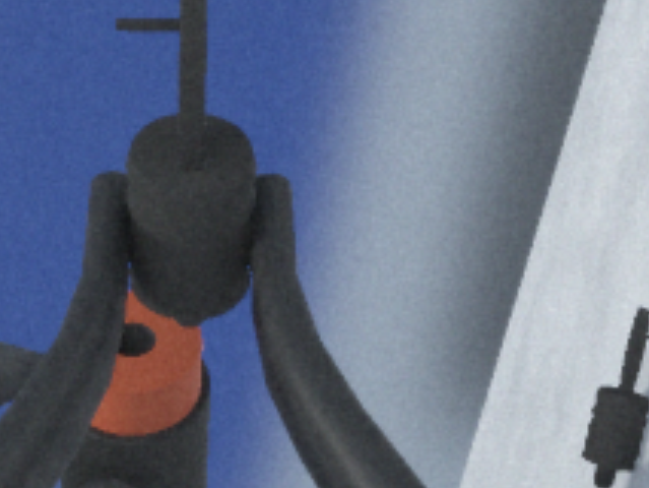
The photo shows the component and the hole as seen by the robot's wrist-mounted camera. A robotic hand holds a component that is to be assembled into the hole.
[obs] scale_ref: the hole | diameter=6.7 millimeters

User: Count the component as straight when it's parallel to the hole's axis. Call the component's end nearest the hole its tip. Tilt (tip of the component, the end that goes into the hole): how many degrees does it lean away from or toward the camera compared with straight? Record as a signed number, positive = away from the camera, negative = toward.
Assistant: 2°
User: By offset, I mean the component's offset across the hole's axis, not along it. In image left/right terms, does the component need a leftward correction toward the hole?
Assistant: Yes
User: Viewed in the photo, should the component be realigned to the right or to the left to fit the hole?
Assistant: Left
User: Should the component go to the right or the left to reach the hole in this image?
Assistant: The left
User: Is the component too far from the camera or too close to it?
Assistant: Too close to the camera, by 4.7 mm.
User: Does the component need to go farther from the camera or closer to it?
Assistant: Farther from the camera, by 4.7 mm.
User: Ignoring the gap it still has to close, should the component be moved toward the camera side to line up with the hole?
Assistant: No
